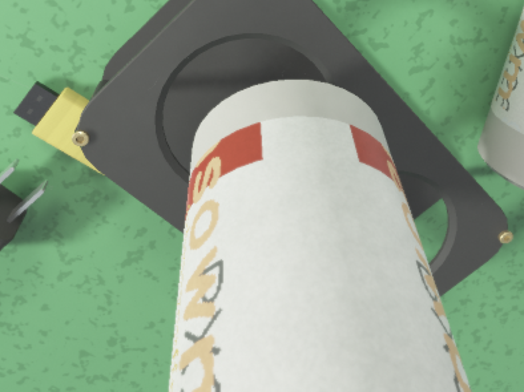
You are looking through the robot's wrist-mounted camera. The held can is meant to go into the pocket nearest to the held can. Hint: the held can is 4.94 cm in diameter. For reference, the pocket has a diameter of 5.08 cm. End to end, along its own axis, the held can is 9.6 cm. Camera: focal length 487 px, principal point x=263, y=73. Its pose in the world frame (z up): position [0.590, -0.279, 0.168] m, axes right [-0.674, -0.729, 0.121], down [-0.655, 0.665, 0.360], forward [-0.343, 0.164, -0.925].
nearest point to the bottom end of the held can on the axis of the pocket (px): x=256, y=152
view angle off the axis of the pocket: 28 degrees

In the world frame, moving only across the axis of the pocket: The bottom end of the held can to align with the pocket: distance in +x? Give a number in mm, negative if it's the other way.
5.2
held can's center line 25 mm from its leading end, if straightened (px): x=307, y=206
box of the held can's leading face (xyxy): [201, 81, 373, 202]

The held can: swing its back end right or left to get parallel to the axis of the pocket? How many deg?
8 degrees right
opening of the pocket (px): x=250, y=122

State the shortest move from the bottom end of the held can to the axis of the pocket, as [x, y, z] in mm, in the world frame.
[5.2, 6.5, 0.0]
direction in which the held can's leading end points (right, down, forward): [-0.04, -0.61, 0.79]
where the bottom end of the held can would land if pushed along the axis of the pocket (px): x=278, y=119
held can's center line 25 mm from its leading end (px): x=297, y=230
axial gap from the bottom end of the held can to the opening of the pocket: 16.9 mm

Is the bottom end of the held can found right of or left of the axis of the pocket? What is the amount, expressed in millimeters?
8.2 mm right

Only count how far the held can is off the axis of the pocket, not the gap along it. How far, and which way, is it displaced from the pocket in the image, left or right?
8.2 mm right

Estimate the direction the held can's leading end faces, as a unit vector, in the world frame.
[0.16, -0.24, -0.96]

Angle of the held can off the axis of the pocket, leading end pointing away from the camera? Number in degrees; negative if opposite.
-15

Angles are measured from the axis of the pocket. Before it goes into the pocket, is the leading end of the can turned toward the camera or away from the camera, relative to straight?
toward
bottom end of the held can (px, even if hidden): x=287, y=148
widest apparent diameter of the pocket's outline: 173 px
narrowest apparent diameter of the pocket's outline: 153 px
